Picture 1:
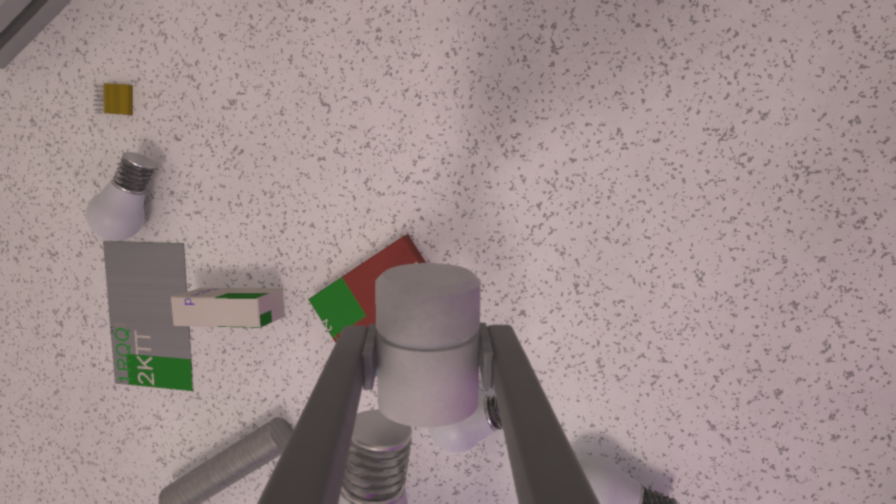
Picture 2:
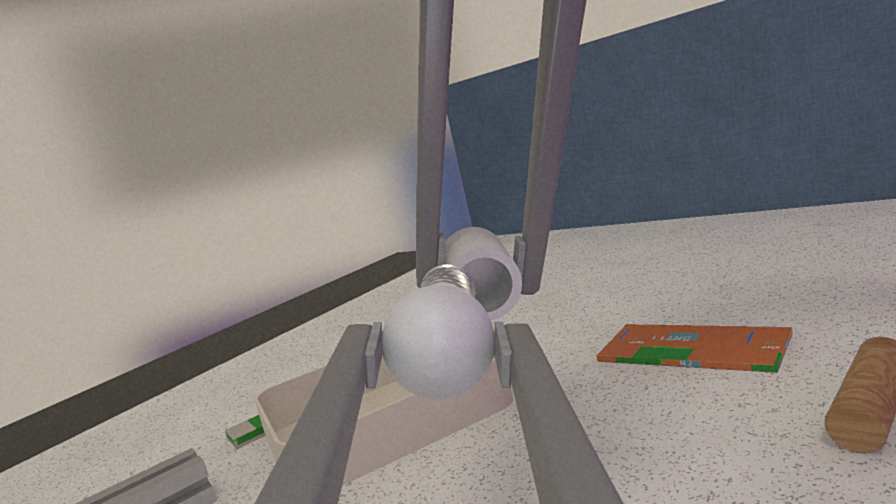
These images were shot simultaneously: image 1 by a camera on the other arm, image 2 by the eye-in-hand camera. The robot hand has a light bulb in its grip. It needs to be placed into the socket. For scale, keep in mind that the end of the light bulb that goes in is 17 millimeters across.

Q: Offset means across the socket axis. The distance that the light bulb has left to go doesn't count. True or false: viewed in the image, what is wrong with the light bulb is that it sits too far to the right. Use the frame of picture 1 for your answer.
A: False
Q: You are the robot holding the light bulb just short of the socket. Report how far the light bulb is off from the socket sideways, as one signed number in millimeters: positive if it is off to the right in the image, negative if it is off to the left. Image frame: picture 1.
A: -11.9 mm
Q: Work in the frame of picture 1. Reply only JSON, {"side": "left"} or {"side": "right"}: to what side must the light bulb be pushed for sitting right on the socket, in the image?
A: {"side": "right"}
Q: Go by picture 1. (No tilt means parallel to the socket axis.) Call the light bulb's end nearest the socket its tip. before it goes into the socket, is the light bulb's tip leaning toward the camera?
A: yes
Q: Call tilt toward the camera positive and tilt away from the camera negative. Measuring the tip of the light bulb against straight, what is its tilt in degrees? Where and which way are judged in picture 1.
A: +4.3°
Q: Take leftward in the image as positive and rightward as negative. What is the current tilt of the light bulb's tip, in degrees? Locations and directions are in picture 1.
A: -7.8°
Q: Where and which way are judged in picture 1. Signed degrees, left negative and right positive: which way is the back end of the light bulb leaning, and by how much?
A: -7.8°
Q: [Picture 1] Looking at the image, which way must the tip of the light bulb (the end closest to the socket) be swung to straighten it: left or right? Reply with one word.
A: left
